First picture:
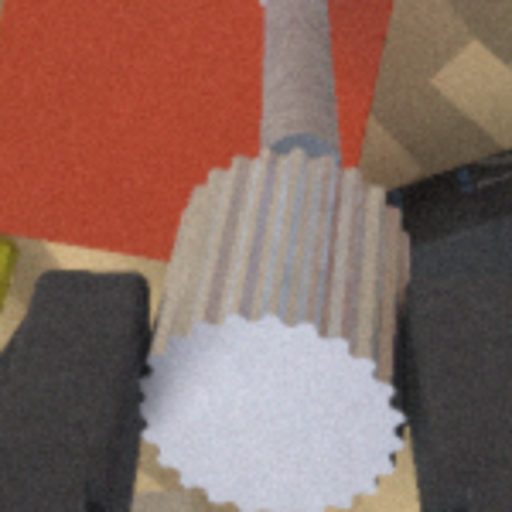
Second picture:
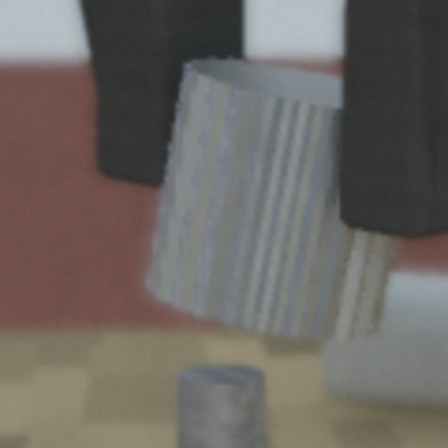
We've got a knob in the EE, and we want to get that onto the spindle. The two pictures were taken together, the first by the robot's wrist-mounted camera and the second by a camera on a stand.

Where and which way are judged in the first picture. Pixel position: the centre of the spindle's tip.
(301, 170)
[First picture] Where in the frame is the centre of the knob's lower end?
(294, 242)
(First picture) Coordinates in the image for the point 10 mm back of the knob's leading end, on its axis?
(276, 363)
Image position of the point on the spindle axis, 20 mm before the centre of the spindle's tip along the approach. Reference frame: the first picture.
(307, 373)
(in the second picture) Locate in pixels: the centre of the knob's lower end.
(262, 307)
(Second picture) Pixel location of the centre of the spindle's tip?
(221, 374)
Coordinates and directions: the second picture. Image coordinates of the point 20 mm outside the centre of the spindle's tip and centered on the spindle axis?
(222, 49)
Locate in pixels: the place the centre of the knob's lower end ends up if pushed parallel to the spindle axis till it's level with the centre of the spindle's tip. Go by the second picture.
(262, 367)
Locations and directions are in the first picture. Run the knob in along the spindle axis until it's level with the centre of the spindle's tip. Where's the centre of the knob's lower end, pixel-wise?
(293, 210)
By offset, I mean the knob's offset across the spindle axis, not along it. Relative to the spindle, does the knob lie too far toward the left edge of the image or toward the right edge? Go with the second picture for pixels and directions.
It lies too far toward the right edge.
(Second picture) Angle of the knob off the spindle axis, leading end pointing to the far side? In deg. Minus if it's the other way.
-1
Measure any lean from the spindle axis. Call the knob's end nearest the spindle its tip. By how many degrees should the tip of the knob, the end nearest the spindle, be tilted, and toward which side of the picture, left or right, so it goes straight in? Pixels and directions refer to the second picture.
10° to the right
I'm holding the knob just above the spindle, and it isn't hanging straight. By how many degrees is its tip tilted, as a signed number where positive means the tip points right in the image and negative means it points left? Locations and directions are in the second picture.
-10°
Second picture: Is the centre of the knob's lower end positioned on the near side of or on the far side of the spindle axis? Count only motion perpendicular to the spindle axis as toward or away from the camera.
Far side
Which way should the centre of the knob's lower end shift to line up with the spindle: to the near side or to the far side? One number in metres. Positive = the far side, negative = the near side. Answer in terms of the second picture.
-0.0017
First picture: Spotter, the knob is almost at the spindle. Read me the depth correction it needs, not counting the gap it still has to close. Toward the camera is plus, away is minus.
+3.0 mm
